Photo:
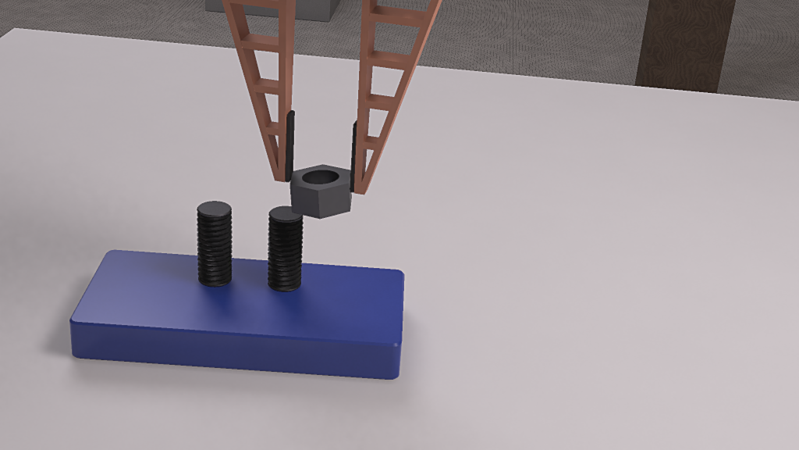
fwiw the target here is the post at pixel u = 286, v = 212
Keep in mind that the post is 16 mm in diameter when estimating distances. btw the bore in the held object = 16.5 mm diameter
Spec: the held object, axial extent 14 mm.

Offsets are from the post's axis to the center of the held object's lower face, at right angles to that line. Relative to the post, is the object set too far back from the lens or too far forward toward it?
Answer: Too far forward toward the lens, 5.6 mm.
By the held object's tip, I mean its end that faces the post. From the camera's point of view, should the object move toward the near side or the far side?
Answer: Toward the far side.
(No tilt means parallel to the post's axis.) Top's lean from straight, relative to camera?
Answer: 1.8° away from the camera.
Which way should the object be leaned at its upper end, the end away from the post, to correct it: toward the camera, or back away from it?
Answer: Toward the camera
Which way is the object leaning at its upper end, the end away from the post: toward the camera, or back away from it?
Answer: Back away from it
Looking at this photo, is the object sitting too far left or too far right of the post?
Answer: It's sitting too far right.
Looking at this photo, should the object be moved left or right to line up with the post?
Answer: It should be moved left.
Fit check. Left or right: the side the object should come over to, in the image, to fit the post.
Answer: Left
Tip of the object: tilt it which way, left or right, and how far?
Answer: 5.1° to the left
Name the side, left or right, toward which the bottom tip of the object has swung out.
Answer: right
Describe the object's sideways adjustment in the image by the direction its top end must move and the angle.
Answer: Right, 5.1°
